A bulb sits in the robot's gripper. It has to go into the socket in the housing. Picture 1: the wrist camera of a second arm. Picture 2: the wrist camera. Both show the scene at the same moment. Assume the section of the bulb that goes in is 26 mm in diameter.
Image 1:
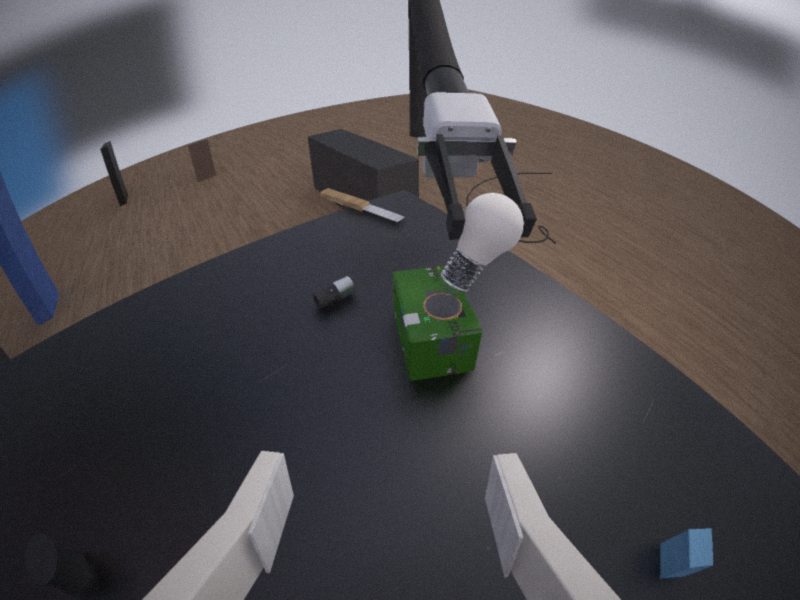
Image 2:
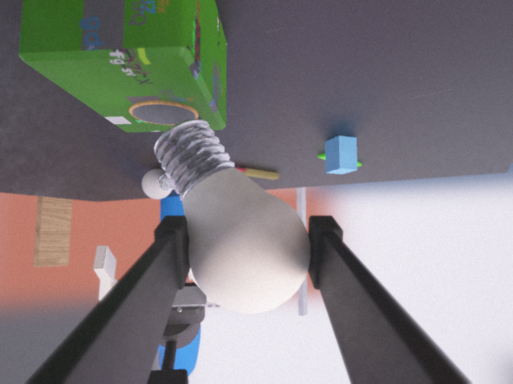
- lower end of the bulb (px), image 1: (453, 282)
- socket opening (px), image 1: (442, 305)
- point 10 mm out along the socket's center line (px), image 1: (443, 295)
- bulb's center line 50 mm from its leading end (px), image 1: (489, 228)
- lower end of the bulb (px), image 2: (181, 138)
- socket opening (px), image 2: (164, 115)
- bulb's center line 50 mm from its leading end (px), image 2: (243, 240)
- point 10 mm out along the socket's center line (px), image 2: (163, 137)
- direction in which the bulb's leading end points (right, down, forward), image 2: [-0.52, -0.81, 0.28]
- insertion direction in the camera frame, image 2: [0.00, -0.99, 0.12]
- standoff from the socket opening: 13 mm
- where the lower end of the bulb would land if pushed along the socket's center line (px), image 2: (182, 107)
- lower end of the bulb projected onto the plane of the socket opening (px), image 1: (452, 295)
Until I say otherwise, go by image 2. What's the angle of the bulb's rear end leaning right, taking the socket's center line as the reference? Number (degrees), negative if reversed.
28
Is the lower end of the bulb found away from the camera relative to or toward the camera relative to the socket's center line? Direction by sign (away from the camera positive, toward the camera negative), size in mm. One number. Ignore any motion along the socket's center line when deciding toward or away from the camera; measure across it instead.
-12
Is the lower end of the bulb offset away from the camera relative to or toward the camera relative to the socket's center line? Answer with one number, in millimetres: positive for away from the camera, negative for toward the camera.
-12
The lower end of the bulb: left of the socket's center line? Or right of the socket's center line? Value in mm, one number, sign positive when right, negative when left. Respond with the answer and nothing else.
7
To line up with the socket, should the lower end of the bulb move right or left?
left
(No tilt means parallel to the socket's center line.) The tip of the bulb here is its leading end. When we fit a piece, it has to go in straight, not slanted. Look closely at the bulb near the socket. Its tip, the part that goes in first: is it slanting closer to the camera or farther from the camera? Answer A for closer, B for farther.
B
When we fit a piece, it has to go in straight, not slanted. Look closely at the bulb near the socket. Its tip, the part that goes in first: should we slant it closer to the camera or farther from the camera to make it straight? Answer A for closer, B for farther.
A
